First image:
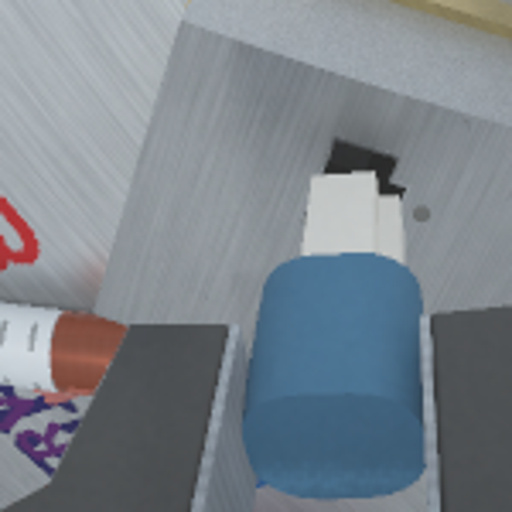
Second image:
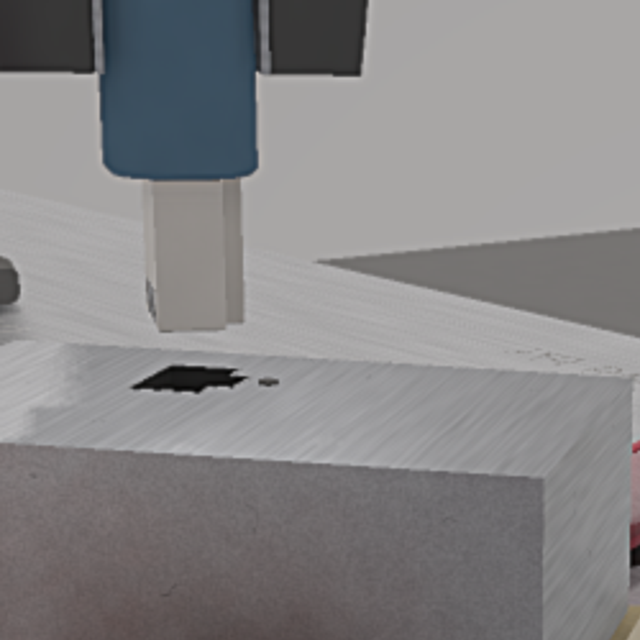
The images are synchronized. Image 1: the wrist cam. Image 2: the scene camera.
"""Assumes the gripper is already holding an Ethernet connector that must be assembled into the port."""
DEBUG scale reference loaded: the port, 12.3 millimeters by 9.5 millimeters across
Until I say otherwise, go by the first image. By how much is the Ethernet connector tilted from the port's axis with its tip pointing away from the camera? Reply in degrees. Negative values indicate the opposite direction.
0
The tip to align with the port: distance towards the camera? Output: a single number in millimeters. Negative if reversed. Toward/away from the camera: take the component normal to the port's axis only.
-0.7
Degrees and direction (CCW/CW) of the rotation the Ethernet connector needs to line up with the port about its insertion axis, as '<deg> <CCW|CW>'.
26 CW
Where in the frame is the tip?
(350, 216)
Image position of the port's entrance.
(349, 192)
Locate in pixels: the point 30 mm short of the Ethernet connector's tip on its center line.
(336, 421)
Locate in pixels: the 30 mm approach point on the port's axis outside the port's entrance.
(337, 377)
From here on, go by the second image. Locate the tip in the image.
(186, 320)
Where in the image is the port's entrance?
(185, 378)
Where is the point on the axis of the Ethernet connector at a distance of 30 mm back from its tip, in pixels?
(175, 15)
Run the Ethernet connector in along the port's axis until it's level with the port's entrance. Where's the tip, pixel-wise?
(188, 377)
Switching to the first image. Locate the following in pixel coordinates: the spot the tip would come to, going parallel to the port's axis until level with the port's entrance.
(351, 187)
